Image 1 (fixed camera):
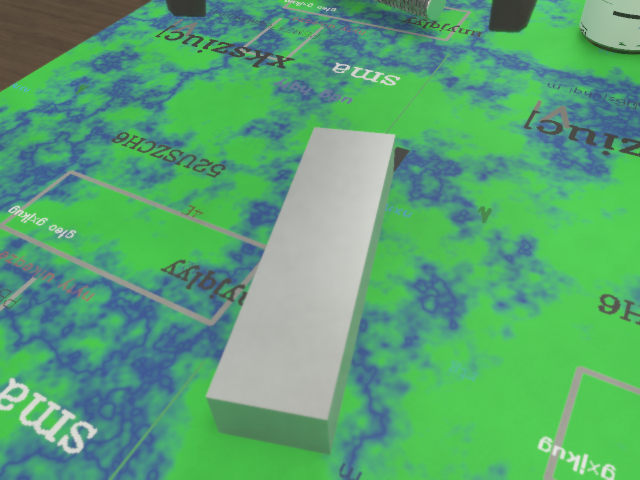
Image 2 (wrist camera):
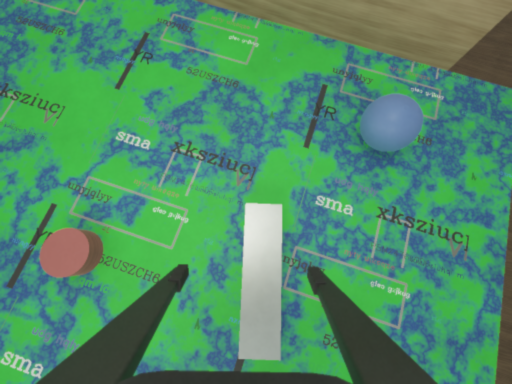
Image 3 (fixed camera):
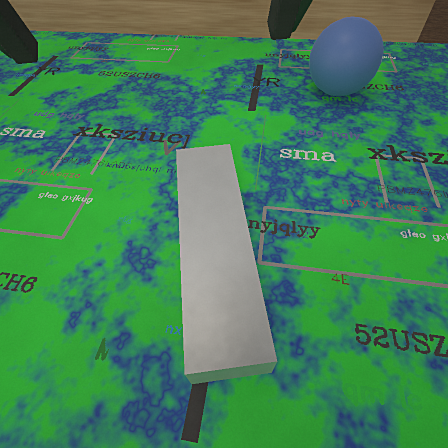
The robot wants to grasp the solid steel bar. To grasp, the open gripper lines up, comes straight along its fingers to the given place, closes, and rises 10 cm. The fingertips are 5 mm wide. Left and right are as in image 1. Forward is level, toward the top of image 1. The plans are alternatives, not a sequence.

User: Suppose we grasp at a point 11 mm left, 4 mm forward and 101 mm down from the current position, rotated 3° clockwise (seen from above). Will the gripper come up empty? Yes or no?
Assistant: No

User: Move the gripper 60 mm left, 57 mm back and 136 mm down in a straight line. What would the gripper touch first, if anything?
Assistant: The solid steel bar

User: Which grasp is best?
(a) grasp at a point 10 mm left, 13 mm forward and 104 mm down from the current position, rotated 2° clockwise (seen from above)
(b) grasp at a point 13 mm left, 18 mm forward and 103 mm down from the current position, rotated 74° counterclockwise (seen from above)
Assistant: (a)
